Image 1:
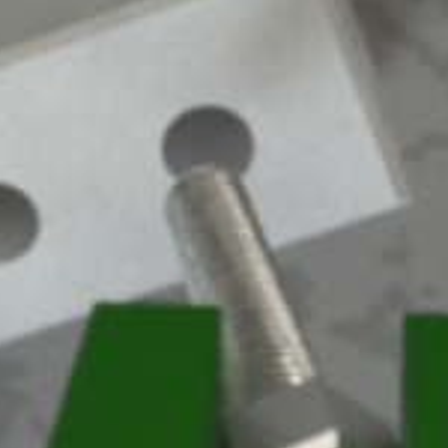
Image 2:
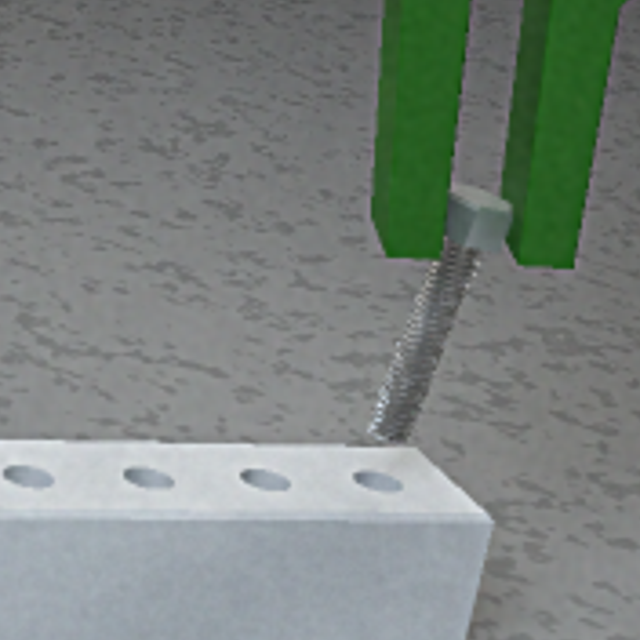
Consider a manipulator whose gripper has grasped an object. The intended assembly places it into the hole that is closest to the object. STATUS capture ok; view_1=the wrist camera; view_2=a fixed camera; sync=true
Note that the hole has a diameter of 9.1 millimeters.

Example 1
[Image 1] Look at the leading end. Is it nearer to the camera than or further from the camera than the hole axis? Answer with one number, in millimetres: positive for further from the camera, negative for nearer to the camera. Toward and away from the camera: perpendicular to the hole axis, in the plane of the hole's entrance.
+0.8
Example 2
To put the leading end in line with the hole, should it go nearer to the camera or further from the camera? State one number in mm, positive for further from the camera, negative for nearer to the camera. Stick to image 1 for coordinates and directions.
-0.8
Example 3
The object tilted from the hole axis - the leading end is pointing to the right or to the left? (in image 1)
left
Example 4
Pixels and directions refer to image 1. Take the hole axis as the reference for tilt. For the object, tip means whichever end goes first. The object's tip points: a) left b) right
a
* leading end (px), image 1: (205, 202)
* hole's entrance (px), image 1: (208, 148)
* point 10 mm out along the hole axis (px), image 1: (211, 197)
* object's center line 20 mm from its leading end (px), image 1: (247, 319)
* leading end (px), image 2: (386, 434)
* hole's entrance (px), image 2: (378, 481)
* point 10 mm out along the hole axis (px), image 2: (389, 430)
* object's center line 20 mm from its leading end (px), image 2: (426, 334)
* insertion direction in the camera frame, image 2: [-0.16, 0.94, 0.30]
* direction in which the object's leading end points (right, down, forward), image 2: [-0.29, 0.91, 0.29]
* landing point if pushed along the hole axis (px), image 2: (375, 483)
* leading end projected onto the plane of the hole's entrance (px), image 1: (202, 155)
